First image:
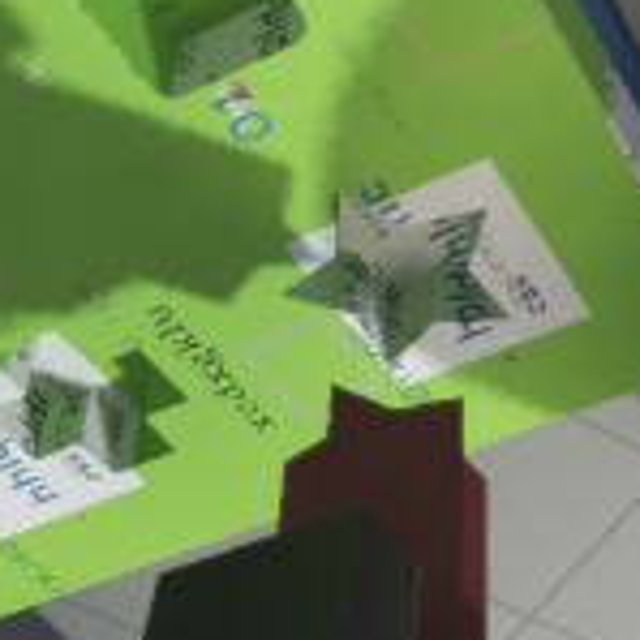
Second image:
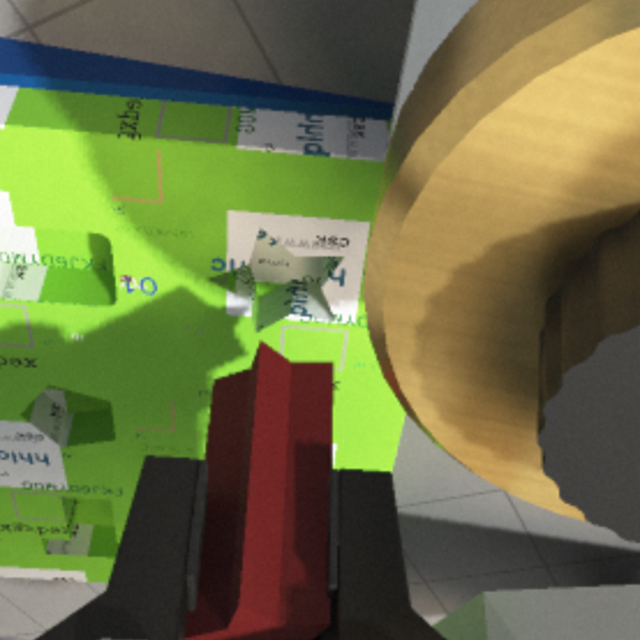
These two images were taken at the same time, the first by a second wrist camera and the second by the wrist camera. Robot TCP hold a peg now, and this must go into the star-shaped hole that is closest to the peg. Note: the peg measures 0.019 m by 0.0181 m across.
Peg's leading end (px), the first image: (389, 449)
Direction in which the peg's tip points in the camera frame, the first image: [0.00, -0.79, 0.62]
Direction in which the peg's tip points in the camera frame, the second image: [0.01, -0.78, 0.62]
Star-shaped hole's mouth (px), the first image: (400, 278)
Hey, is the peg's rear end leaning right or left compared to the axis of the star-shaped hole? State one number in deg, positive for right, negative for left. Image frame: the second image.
0
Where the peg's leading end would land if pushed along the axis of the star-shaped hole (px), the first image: (397, 286)
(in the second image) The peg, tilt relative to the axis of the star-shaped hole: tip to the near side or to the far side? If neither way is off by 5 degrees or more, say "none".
none
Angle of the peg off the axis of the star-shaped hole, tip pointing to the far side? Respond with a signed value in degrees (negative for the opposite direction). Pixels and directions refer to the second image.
0
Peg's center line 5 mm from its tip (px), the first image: (387, 491)
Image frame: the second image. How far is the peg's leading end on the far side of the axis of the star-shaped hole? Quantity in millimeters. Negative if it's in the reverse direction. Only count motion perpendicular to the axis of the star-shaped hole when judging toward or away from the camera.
1
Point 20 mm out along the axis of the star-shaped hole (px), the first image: (393, 429)
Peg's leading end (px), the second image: (278, 384)
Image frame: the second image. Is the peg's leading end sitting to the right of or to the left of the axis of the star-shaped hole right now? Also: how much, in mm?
Right, 1 mm
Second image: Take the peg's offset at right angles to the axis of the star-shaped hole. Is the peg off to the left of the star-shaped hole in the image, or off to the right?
It's off to the right.
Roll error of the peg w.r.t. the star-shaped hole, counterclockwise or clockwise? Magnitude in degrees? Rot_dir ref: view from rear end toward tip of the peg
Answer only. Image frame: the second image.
0 degrees
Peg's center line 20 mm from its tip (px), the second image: (271, 488)
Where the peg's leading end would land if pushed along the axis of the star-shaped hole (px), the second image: (284, 288)
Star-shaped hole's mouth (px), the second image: (280, 285)
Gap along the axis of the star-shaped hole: 22 mm
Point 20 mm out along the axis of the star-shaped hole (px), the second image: (274, 372)
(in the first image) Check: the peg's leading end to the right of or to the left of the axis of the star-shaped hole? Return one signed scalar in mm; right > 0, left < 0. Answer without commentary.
0
